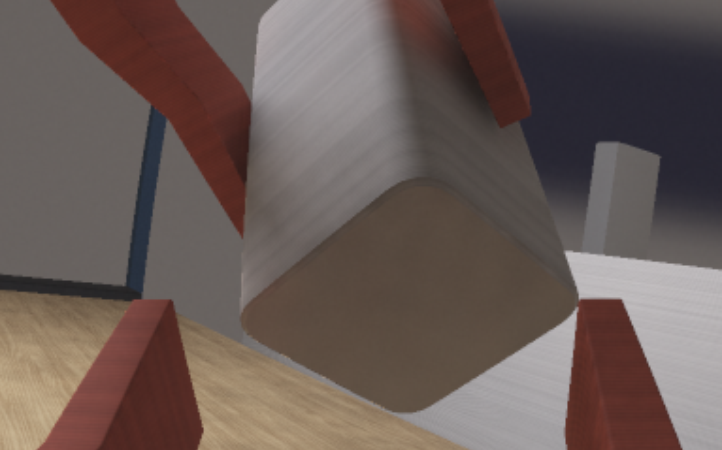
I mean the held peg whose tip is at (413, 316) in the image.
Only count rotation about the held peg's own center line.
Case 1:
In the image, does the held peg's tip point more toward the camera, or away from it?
Toward

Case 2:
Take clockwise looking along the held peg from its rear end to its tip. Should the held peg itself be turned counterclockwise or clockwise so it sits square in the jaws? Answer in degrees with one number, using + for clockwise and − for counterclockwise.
-16

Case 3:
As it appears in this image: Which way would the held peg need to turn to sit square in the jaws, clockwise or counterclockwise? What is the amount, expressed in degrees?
16° clockwise

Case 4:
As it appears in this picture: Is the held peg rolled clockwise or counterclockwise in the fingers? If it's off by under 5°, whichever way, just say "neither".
Counterclockwise

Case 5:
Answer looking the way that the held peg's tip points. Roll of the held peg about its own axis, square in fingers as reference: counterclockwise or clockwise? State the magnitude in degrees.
16° clockwise
